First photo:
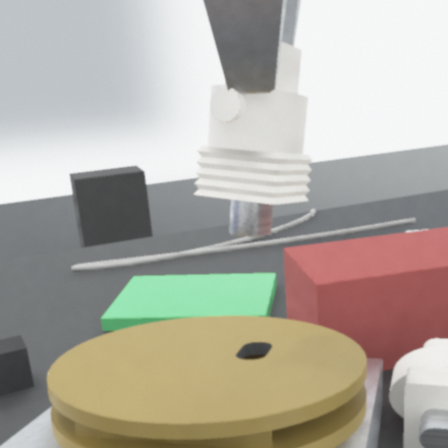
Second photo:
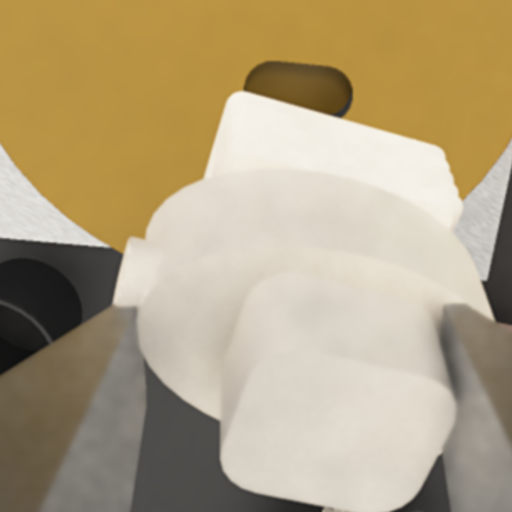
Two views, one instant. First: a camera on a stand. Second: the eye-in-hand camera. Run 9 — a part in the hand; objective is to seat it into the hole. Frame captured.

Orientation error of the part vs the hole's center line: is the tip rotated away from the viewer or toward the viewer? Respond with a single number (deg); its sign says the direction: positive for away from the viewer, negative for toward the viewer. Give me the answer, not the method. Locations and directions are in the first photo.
-1

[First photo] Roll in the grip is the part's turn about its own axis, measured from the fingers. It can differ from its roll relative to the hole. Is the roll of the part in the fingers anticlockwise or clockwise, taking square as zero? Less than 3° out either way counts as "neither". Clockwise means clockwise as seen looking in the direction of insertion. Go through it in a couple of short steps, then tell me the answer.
Across its tip, its midline runs from (237, 231) to (263, 235)
Square in the fingers, that would run from (235, 232) to (264, 234)
So it's rolled about 18° clockwise
=> Clockwise

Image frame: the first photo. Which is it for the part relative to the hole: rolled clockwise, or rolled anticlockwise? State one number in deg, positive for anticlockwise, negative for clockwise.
-12

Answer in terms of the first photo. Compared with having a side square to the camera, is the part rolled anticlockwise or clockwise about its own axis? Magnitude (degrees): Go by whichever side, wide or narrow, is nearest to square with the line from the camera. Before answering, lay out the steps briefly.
Across its tip, its midline runs from (237, 231) to (263, 235)
Square to the camera, that would run from (235, 232) to (264, 234)
So it's rolled about 25° clockwise
=> Clockwise, 25°

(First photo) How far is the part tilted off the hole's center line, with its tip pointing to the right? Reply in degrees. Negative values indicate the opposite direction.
-7

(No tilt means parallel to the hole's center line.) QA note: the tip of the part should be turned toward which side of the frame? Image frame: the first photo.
Right

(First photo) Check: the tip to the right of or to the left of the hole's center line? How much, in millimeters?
Left, 0.1 mm
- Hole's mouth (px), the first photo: (254, 350)
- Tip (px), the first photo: (250, 233)
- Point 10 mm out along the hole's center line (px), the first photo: (253, 329)
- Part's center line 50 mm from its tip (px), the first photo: (259, 116)
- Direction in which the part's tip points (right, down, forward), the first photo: [-0.09, 0.98, 0.20]
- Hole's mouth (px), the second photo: (298, 93)
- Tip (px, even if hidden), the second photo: (303, 173)
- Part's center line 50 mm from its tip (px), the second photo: (322, 319)
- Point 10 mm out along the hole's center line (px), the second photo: (299, 105)
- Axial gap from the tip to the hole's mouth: 53.8 mm
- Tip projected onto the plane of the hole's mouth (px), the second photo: (298, 92)
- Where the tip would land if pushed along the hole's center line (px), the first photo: (254, 350)

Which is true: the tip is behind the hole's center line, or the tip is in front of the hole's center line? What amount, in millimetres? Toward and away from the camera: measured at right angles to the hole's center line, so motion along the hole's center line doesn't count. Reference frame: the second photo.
In front, 0.1 mm

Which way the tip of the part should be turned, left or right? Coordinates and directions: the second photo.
It should be turned to the right.

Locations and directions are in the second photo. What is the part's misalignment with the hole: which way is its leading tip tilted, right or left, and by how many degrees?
Left, 2 degrees
